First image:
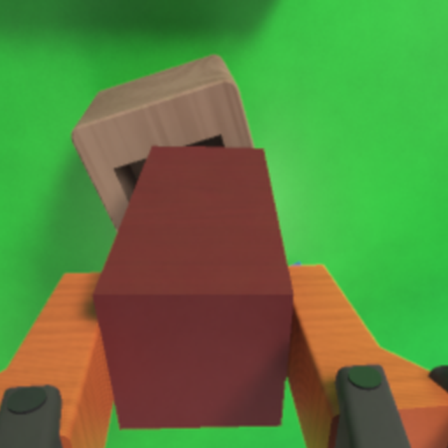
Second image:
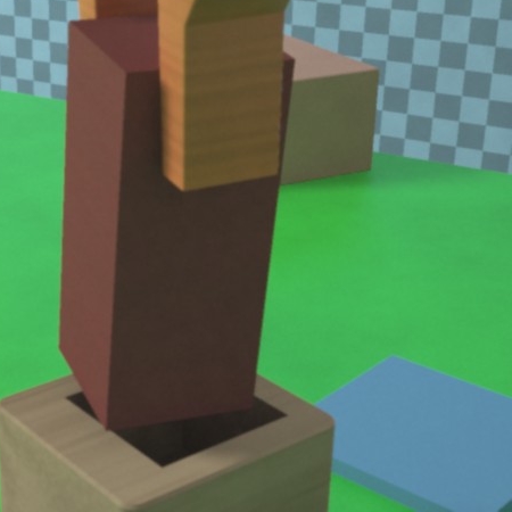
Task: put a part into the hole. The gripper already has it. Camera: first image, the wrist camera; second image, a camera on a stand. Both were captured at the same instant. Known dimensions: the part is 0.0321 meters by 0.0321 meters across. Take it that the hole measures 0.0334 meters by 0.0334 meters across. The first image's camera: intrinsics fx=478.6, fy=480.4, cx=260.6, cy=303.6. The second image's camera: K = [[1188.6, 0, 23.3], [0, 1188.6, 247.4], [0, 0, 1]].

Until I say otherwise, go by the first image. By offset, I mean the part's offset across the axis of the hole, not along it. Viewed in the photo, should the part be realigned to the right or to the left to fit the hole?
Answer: Left
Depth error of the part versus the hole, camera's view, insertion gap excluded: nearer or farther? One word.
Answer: nearer
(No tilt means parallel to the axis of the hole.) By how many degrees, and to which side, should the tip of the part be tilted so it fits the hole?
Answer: 5° to the left
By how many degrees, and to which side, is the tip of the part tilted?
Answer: 5° to the right
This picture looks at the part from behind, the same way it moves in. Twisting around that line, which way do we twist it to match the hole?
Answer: Counterclockwise.
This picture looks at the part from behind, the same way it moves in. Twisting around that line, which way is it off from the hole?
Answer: Clockwise.
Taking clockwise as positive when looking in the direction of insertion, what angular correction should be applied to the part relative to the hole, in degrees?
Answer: -17°
